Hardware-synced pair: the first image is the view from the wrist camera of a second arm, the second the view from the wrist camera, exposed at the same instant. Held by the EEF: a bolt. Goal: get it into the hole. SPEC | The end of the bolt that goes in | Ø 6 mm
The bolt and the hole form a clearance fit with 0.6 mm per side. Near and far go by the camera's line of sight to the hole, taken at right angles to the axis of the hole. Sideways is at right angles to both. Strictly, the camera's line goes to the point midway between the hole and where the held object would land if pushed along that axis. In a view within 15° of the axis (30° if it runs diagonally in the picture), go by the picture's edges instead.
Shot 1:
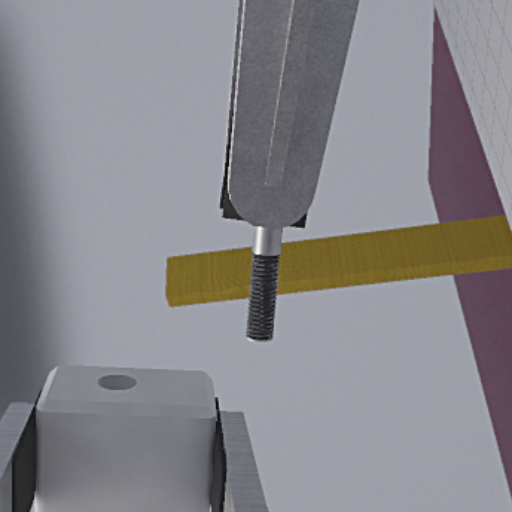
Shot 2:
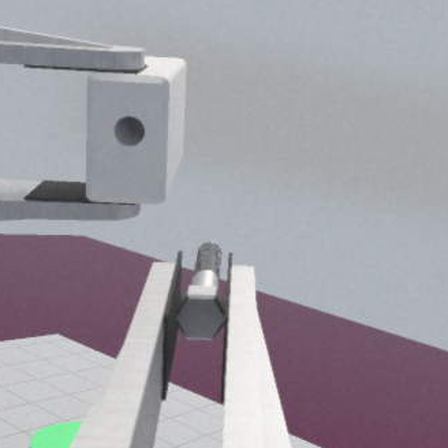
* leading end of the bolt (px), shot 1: (259,337)
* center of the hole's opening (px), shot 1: (116,382)
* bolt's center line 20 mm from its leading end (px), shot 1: (266,245)
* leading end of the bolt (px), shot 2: (209,252)
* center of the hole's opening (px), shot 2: (129,131)
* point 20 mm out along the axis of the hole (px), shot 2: (114,148)
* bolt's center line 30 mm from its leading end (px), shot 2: (202,304)
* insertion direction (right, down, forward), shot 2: [-0.05, -0.19, 0.98]
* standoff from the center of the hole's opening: 2.7 mm
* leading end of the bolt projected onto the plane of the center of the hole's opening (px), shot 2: (210,248)
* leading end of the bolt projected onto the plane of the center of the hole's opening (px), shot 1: (258,350)
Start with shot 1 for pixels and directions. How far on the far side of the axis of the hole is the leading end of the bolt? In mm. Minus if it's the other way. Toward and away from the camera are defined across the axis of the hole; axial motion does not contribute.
21.7
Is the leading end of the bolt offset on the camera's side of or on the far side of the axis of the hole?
far side
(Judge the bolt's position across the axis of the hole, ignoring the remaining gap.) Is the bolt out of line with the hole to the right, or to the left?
right
